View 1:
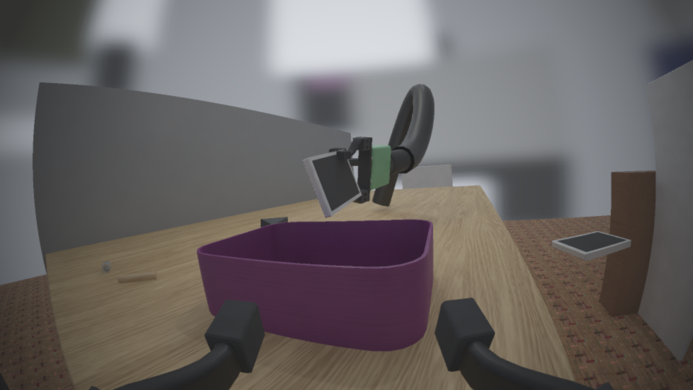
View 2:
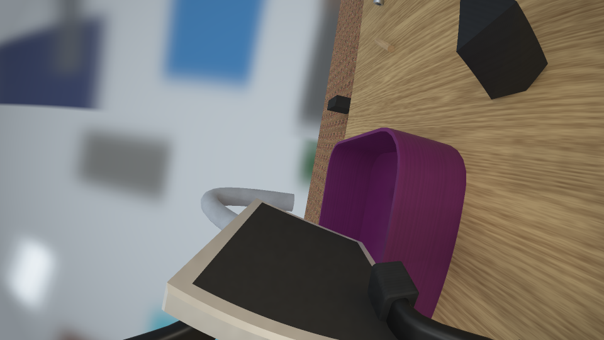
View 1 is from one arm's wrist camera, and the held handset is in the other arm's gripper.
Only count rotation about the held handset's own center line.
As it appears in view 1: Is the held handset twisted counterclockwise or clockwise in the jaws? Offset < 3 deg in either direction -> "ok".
counterclockwise
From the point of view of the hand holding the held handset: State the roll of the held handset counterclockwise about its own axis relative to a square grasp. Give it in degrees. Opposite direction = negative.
-24.4
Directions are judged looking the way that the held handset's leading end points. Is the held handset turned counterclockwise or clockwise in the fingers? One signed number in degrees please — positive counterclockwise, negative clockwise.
-24.4
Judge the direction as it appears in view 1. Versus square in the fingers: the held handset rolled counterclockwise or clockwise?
counterclockwise
